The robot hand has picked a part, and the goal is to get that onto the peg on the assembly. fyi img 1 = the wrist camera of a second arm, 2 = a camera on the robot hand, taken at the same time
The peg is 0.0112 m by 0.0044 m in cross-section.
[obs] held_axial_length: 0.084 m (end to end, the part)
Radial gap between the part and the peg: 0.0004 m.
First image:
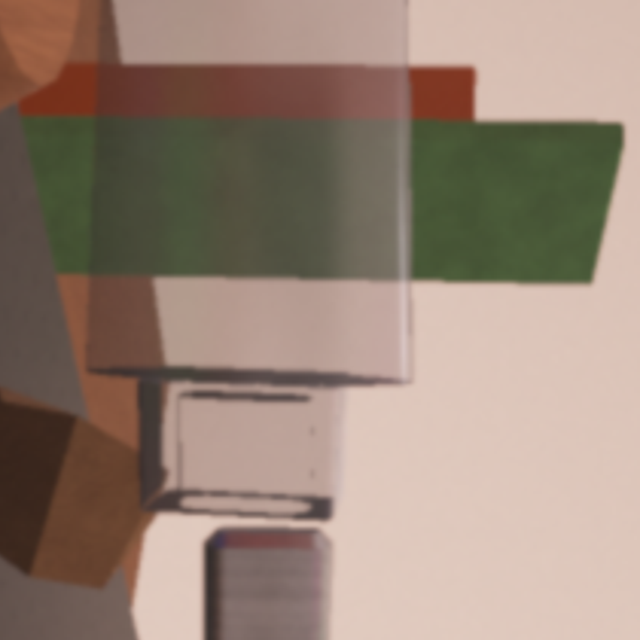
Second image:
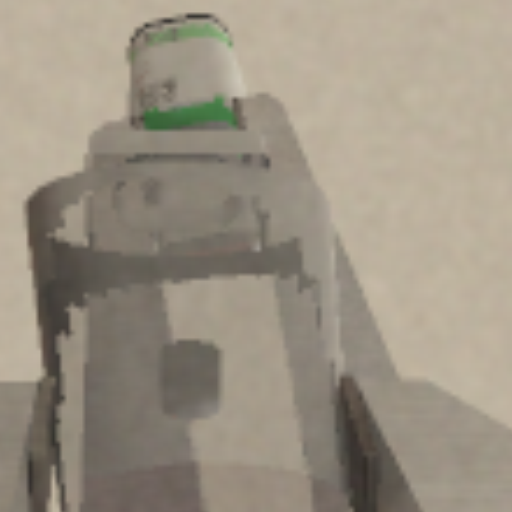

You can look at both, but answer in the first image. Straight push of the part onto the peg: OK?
Not yet. Roll the part 11° anticlockwise, as seen from its back end. Shift the part 2.2 mm to the right and 8.6 mm nearer to the camera. Then slide it straight on.
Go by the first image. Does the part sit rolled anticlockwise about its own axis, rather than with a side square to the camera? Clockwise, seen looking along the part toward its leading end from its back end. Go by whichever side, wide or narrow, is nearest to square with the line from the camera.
no
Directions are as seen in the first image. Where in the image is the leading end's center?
[244, 504]
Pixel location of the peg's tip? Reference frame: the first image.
[269, 529]
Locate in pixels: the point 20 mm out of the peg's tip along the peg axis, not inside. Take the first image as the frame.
[274, 278]
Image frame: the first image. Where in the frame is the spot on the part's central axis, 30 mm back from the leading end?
[249, 138]
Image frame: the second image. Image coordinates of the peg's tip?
[210, 259]
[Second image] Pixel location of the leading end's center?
[175, 181]
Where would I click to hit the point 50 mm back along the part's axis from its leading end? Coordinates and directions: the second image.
[189, 330]
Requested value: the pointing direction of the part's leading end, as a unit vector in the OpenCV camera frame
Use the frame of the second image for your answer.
[-0.03, -0.29, 0.96]
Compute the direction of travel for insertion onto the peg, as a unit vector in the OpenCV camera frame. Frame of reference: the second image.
[-0.03, -0.29, 0.96]
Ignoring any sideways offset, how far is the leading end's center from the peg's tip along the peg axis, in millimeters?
0.1 mm
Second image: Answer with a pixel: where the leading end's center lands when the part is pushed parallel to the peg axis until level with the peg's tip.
[175, 181]
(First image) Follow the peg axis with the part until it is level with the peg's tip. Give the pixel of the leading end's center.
[244, 505]
